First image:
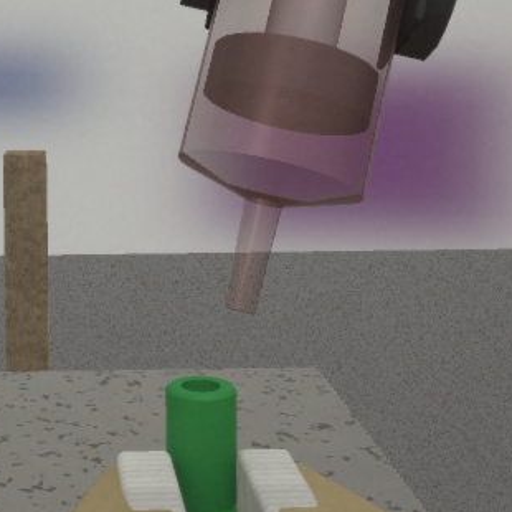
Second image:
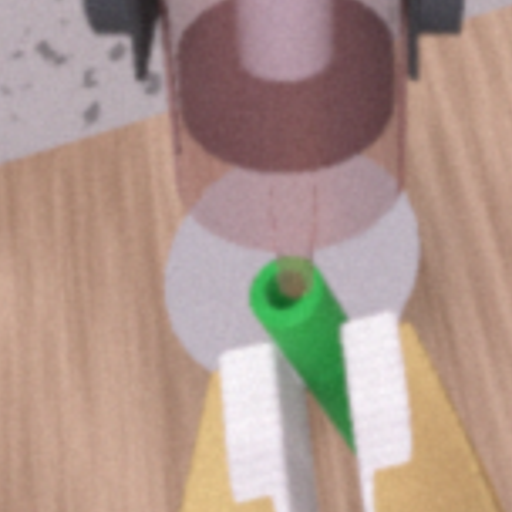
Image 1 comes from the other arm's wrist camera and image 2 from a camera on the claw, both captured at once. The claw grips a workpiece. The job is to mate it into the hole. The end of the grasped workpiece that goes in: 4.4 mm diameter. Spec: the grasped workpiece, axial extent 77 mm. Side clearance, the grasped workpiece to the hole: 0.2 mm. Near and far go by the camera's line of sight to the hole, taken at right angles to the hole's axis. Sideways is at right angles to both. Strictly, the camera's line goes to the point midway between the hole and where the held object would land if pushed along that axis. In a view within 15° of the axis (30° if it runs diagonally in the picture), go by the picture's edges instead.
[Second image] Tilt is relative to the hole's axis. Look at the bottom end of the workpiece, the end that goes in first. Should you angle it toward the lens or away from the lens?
away

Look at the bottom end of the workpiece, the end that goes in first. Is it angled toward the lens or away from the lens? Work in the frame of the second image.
toward

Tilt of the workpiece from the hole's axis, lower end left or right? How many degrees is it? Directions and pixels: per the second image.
left, 20 degrees

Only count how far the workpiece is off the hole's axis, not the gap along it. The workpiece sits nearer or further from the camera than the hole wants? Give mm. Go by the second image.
Nearer, 6.6 mm.

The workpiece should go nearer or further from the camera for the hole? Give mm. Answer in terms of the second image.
Further, 6.6 mm.
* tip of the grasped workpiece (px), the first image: [239, 310]
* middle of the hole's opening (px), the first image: [200, 385]
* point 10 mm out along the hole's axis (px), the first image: [200, 303]
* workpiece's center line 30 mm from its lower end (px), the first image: [294, 66]
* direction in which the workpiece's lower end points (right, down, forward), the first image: [-0.26, 0.94, -0.22]
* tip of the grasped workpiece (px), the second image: [296, 284]
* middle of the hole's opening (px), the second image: [284, 289]
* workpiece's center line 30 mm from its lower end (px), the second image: [286, 53]
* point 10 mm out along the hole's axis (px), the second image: [257, 247]
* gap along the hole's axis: 10.4 mm
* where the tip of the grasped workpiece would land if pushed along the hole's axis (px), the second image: [324, 327]
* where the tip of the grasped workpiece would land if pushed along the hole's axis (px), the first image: [239, 400]

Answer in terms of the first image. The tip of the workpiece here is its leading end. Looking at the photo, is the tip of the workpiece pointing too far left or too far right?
It's pointing too far left.

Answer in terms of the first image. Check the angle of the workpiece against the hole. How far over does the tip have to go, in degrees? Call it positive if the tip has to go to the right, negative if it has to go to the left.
+13°
